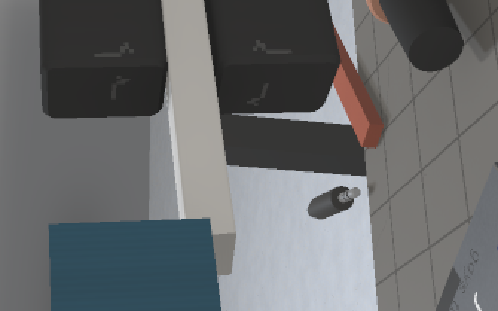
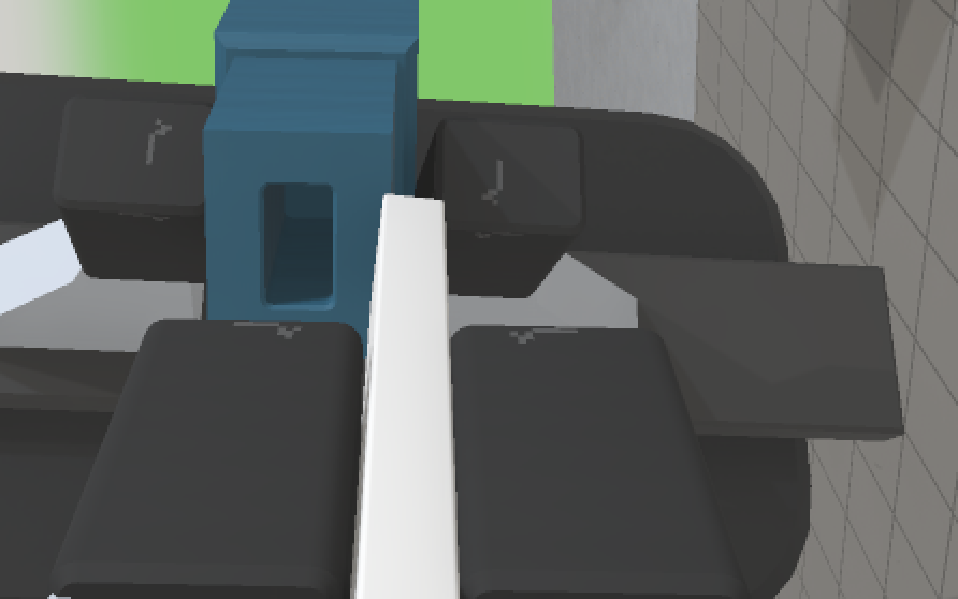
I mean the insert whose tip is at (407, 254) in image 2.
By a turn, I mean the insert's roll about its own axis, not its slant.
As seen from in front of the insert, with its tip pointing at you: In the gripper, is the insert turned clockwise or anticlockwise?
anticlockwise
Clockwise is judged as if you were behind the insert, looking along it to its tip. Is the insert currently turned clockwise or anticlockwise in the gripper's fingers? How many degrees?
clockwise, 5.3°
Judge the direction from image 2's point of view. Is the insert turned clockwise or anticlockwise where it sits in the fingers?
clockwise
